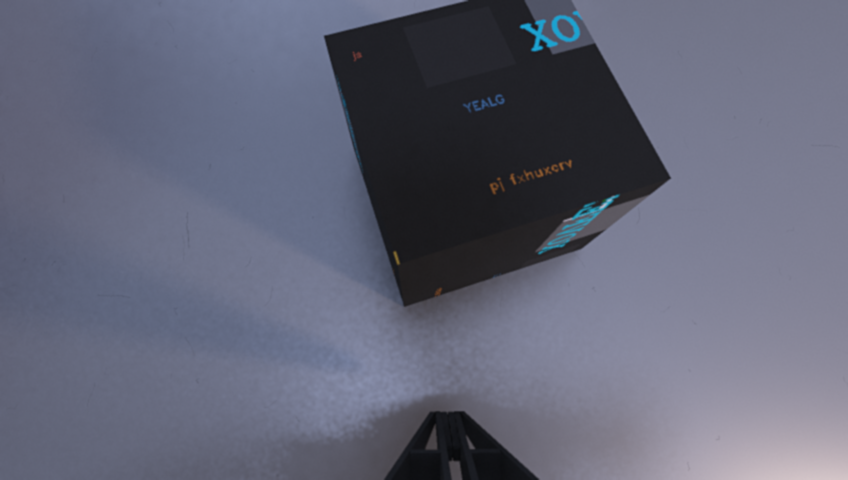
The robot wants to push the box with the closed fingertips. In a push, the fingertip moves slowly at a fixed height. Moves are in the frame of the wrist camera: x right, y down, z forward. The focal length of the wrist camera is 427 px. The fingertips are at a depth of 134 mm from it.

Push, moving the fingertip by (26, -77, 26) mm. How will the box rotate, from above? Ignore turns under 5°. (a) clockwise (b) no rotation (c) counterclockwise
c
